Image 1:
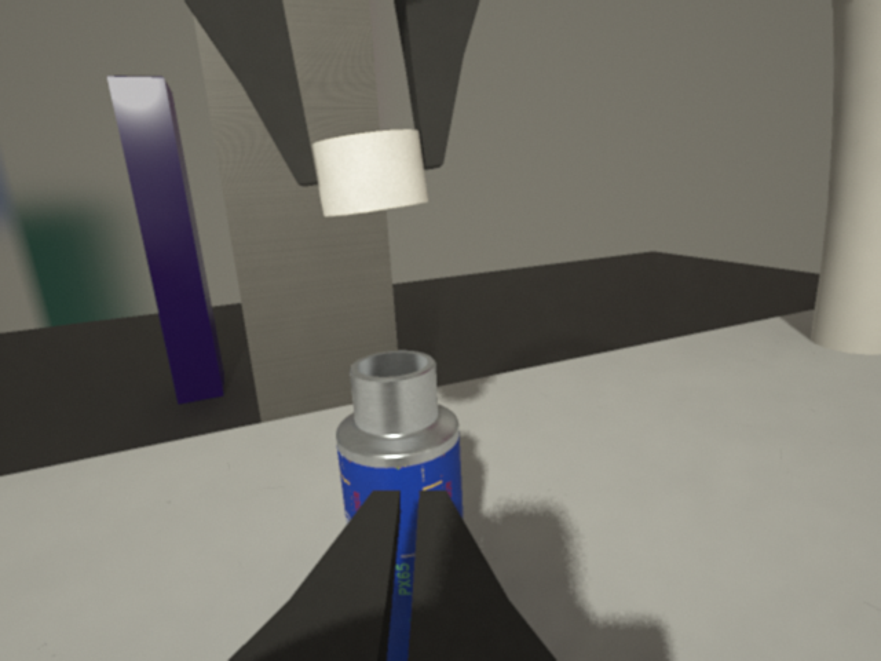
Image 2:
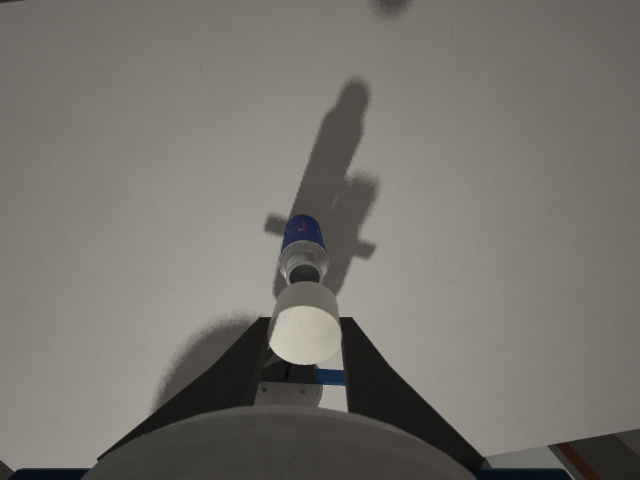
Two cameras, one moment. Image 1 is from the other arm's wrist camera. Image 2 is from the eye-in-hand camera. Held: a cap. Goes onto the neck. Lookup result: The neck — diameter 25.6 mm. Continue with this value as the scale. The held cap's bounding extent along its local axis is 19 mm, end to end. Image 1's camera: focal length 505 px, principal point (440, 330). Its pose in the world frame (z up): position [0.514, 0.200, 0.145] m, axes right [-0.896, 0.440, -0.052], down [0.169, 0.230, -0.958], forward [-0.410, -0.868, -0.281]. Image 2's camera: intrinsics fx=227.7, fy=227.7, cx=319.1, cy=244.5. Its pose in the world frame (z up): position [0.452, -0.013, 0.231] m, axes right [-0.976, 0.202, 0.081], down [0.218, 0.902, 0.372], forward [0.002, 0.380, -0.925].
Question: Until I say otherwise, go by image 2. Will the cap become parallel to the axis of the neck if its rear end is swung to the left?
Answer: No
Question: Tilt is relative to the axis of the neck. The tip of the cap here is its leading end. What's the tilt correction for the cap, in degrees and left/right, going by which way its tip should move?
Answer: 5° left
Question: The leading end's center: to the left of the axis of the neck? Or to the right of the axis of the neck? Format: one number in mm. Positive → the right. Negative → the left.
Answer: 0.6
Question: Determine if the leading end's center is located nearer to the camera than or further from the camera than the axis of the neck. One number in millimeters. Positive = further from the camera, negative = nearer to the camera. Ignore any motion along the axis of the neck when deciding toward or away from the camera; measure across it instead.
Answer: -9.2
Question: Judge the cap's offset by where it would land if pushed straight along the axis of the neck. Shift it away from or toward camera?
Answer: Away
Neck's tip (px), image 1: (392, 364)
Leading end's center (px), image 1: (376, 209)
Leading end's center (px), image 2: (306, 308)
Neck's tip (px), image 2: (304, 278)
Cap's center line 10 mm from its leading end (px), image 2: (305, 321)
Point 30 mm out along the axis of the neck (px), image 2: (305, 305)
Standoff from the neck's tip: 44.8 mm
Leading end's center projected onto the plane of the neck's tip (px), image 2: (304, 266)
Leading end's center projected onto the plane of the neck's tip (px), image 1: (389, 354)
